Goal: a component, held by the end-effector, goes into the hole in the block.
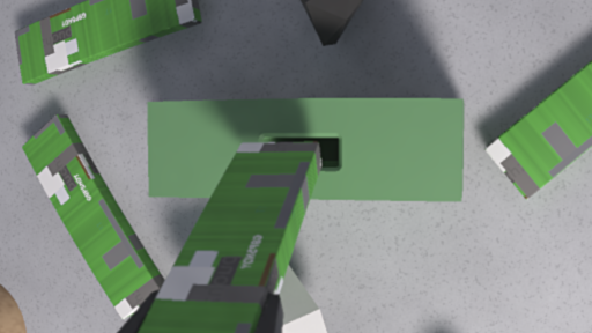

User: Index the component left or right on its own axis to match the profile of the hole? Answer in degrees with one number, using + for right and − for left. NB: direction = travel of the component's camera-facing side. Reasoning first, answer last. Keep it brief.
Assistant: Across its tip, its midline runs from [244, 155] to [318, 154]
Matched to the hole, that would run from [244, 154] to [318, 154]
So it's rolled about 1° left
Final answer: 1
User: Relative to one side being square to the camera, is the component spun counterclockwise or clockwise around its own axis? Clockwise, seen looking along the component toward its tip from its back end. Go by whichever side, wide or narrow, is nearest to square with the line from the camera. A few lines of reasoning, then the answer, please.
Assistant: Across its tip, its midline runs from [244, 155] to [318, 154]
Square to the camera, that would run from [246, 138] to [315, 171]
So it's rolled about 30° counterclockwise
Final answer: Counterclockwise
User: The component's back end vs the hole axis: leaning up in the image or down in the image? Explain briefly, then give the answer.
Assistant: Tip at [281, 154]
50 mm back along its center line: [236, 254]
If it were straight, that would be at [221, 164]
The difference has a component of 92.9 px down in the image
At about 4.28 px/mm, that's 92.9 / 4.28 = 21.7 mm
Its back end leans asin(21.7 / 50) = 26° that way, so its tip points up in the image
Final answer: Down
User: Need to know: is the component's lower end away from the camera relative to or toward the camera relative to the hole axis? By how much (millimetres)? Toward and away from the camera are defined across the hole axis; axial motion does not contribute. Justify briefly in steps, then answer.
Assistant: Tip at [281, 154], hole at [299, 152]
Gap along the axis ≈ 8.9 mm
Pushed straight in, it lands at [289, 153]
Its miss has a component of 10.8 px away from the camera
Scale that way ≈ 3.06 px/mm
Offset = 10.8 / 3.06 = 3.5 mm
Final answer: Away, 3.5 mm
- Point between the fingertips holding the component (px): [217, 299]
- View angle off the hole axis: 15°
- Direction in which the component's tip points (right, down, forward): [0.00, -0.53, 0.85]
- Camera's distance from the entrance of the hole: 21.0 cm
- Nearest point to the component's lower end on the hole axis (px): [292, 153]
